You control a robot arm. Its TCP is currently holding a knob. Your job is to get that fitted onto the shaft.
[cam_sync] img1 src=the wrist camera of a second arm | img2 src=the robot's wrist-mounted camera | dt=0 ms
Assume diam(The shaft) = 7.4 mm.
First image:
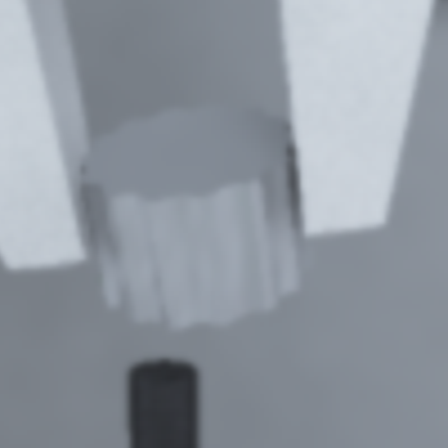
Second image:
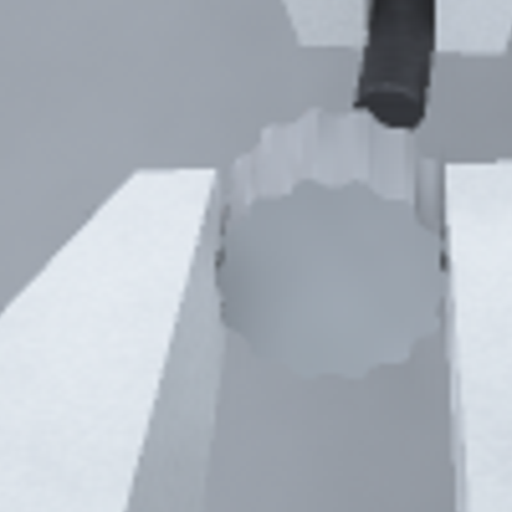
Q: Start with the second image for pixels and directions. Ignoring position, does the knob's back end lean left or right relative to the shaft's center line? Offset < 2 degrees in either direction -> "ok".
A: right

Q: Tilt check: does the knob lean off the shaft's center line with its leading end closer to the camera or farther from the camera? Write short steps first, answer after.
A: If it were straight, the knob would be seen about 50° from end-on
It's seen about 31° from end-on
Its back end leans 50 - 31 = 19° closer to the camera, so its leading end points farther from the camera
=> farther

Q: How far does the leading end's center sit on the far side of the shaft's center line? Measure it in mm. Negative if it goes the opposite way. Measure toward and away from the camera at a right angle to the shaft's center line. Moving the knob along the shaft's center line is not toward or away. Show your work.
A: The second image: leading end at x=336, y=205, shaft at x=389, y=112
The first image: leading end at x=206, y=271, shaft at x=162, y=367
Let g be the gap along the axis, d the offset away from the second image's camera, and s the offset to the right in the second image
s ≈ -3.6 mm
In the second image it looks 10.1 mm out along the axis: 0.72 g + 0.7 d + 0.01 s = 10.1
In the first image it looks 10.0 mm out along the axis: 0.96 g + 0.26 d + 0.06 s = 10.0
Solving: g = 9.3 mm, d = 4.9 mm
=> 4.9
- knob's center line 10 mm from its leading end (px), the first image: x=192, y=185
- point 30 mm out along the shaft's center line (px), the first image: x=158, y=69
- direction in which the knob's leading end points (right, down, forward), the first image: [0.12, 0.82, 0.56]
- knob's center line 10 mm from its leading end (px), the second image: x=333, y=259
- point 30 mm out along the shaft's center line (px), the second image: x=349, y=352
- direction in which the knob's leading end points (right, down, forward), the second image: [-0.02, -0.44, 0.90]
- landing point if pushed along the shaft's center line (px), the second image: x=349, y=139
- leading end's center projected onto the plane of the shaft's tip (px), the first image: x=206, y=356
